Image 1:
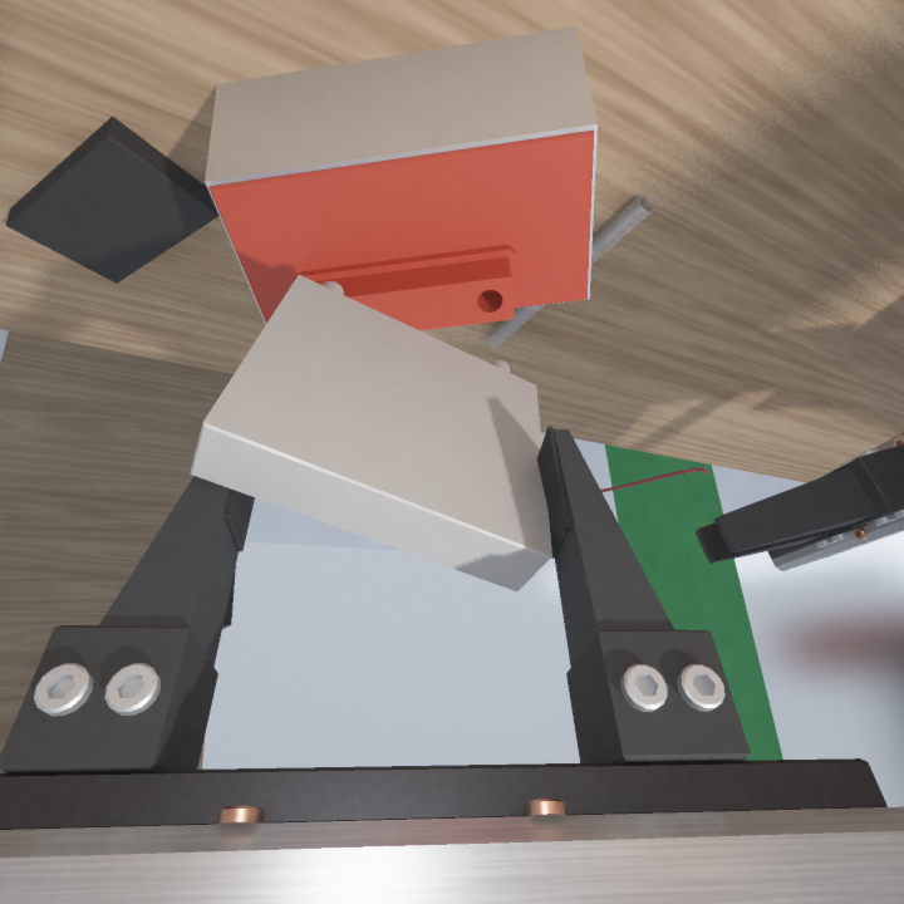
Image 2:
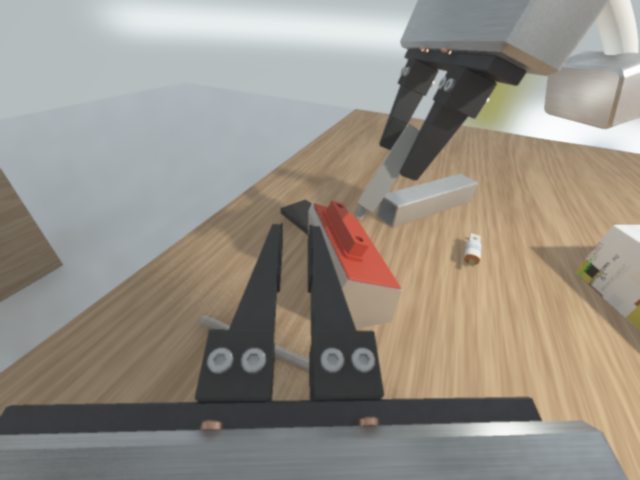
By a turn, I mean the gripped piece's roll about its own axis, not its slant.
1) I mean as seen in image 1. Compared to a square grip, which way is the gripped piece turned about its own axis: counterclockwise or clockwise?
clockwise

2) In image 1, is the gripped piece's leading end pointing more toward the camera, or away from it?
away
